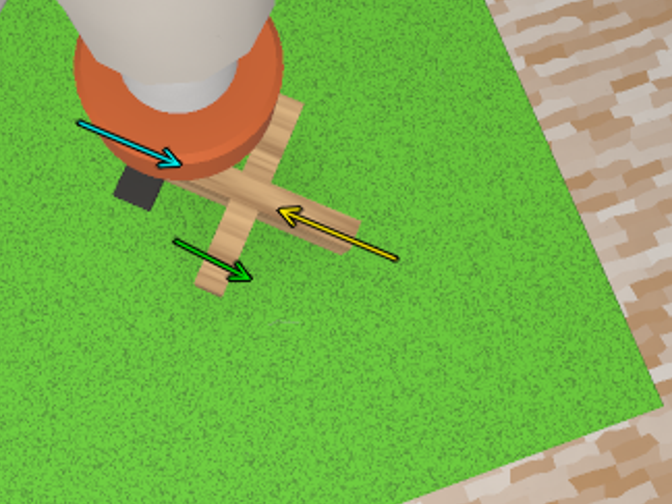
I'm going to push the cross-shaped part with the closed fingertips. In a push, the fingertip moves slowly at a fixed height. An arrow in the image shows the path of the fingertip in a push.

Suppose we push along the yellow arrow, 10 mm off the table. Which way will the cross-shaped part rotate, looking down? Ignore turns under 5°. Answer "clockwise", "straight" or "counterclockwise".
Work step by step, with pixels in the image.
The push goes from [395, 258] to [280, 210].
In the image, it goes mostly left.
The center of mass is at [249, 195].
The push's line passes through the center of mass.
Pushing left, through the center of mass, slides it with almost no turn.
Answer: straight
